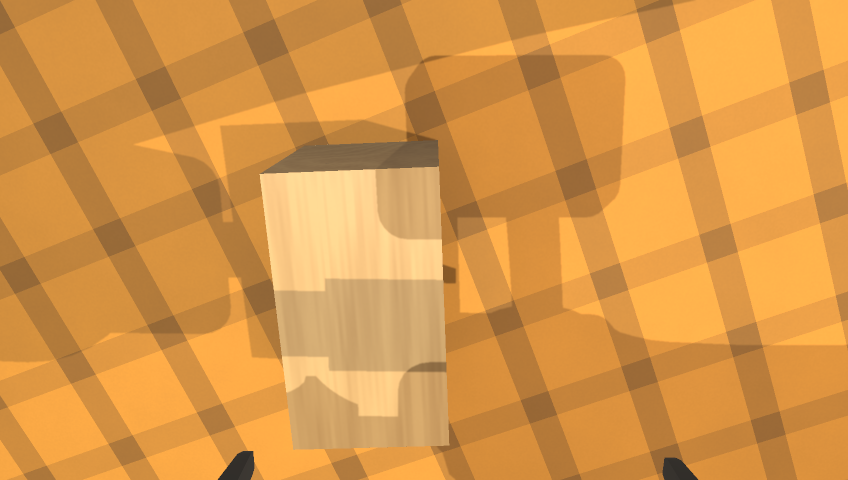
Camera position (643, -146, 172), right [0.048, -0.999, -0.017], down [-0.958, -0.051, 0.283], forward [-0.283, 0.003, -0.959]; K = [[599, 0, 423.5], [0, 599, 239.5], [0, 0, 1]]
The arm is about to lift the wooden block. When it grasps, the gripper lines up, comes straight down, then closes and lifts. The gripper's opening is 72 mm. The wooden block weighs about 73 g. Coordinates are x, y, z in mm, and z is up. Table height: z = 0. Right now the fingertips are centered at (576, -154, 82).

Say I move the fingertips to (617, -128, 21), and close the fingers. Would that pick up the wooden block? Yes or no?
Yes

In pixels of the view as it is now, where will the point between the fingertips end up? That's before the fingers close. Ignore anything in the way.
(357, 163)

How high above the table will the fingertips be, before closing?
21 mm

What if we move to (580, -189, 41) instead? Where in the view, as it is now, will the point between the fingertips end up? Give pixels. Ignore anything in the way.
(598, 344)

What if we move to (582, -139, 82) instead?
(370, 427)
